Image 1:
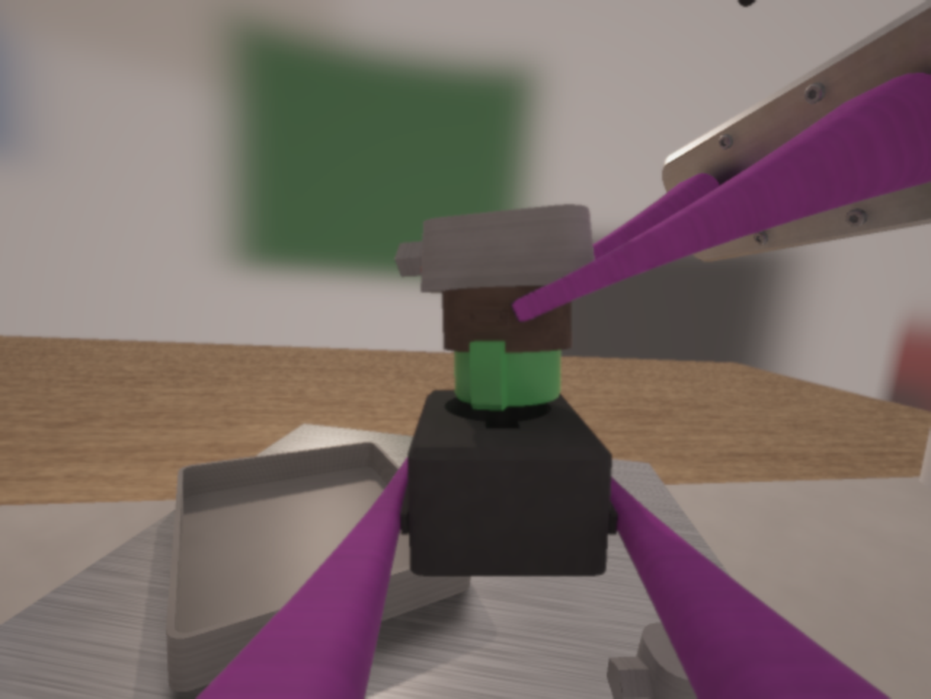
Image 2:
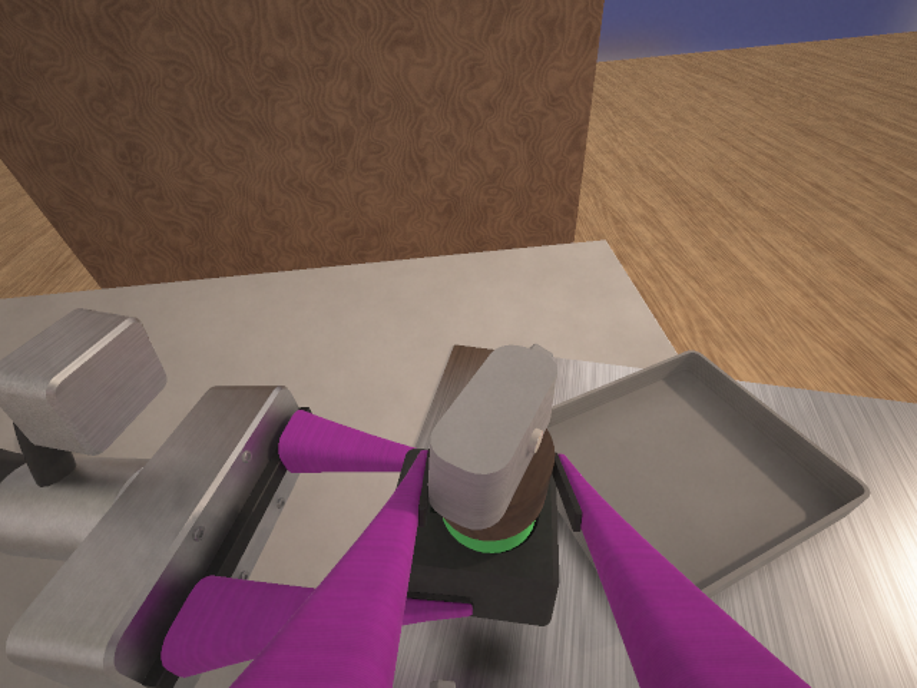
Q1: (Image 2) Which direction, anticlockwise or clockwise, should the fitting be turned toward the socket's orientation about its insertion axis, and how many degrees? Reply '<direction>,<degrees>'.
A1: anticlockwise,20

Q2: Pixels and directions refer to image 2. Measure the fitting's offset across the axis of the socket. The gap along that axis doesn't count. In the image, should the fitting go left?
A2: No

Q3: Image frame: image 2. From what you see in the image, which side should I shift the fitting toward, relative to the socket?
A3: The right

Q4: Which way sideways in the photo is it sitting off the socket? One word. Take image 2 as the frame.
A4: left

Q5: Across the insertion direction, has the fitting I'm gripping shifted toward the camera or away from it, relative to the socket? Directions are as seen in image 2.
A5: It has shifted toward the camera.

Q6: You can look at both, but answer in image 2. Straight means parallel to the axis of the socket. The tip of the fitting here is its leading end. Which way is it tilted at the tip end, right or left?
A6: left

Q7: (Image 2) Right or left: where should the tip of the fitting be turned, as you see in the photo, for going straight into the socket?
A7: right

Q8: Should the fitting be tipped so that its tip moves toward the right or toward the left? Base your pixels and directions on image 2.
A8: Its tip should move toward the right.
